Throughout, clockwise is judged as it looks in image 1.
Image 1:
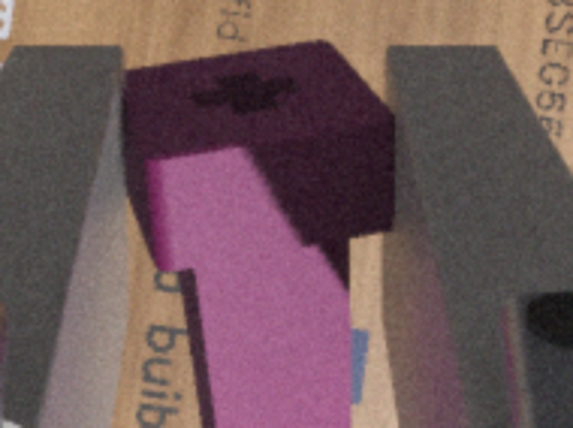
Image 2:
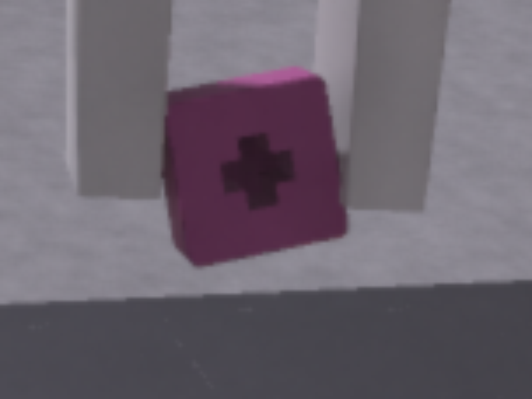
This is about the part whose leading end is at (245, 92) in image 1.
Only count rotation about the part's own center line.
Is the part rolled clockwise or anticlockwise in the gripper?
anticlockwise
